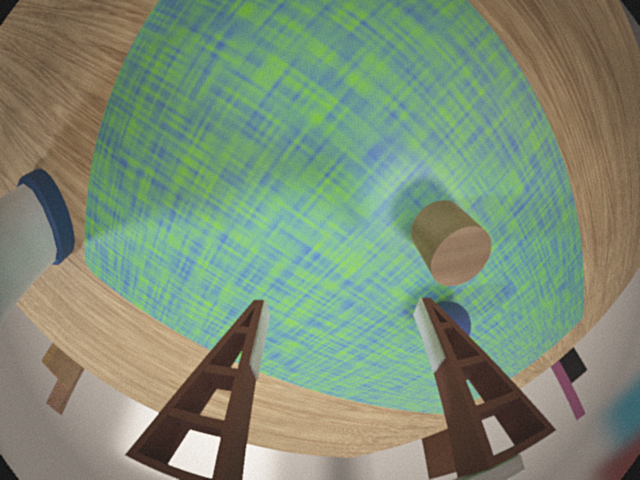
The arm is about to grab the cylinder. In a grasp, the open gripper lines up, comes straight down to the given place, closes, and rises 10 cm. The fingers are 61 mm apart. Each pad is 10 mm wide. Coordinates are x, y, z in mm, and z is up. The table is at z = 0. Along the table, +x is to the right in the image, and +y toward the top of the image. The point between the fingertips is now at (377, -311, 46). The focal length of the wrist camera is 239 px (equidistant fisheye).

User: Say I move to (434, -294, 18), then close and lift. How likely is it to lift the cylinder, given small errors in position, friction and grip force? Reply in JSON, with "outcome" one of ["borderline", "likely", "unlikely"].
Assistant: {"outcome": "likely"}

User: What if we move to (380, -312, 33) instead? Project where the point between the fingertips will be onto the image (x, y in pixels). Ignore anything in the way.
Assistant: (348, 287)

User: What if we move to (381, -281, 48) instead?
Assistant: (365, 248)
